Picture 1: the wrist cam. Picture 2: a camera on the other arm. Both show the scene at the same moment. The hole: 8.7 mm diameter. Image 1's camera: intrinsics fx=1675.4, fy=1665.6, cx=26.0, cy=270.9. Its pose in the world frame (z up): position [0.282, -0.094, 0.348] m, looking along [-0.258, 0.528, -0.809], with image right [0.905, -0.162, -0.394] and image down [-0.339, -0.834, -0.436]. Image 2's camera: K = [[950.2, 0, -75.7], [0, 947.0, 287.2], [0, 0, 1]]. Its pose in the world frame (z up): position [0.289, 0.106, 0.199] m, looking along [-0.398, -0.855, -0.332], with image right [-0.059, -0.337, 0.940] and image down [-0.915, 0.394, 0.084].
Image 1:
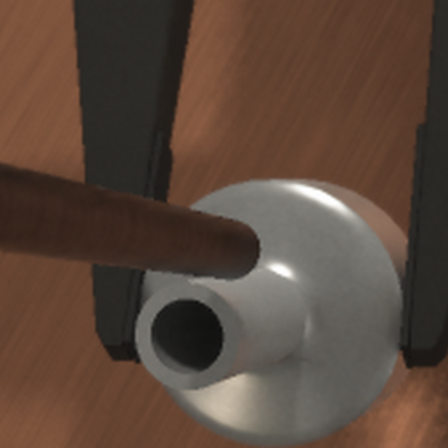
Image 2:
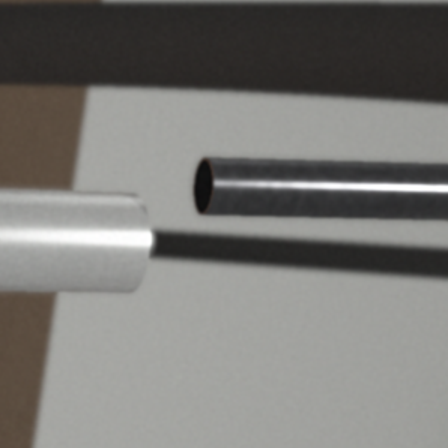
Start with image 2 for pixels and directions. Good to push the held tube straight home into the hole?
No. Swing the held tube's tail end 5° to the far side, pivoting on its tip. Move the held tube 7 mm toward the bottom of the picture and 10 mm to the far side. Then guide it straight in.
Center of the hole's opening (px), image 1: (186, 336)
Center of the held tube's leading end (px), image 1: (230, 250)
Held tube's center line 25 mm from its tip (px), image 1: (157, 236)
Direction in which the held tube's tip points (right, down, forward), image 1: [0.39, 0.04, 0.92]
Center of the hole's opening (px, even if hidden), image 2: (130, 243)
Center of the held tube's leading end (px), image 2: (203, 186)
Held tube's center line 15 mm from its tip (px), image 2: (332, 189)
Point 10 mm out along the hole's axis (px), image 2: (207, 245)
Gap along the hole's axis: 4 mm
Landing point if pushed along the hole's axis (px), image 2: (166, 185)
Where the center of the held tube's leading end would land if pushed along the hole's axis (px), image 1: (241, 248)

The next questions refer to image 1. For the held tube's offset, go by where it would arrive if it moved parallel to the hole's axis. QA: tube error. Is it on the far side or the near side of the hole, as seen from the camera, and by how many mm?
Near side, 8 mm

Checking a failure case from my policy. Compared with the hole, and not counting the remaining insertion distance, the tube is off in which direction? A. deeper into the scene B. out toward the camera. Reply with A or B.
B
